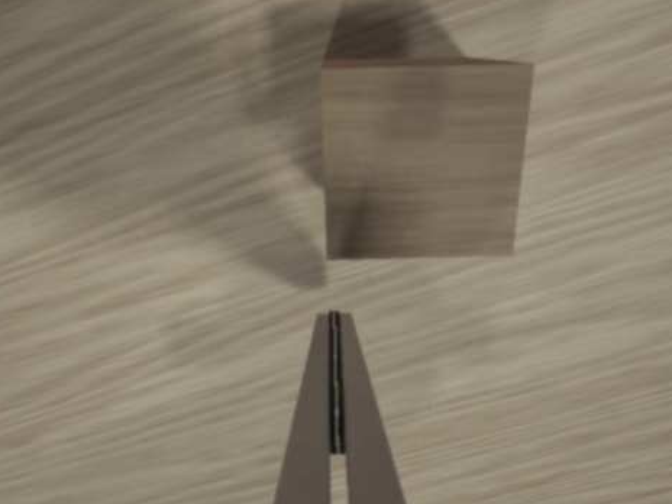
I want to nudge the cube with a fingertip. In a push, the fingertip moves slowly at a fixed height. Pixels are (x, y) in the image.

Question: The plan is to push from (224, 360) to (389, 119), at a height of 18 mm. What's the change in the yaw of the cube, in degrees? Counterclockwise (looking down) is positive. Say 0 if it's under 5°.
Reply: -28
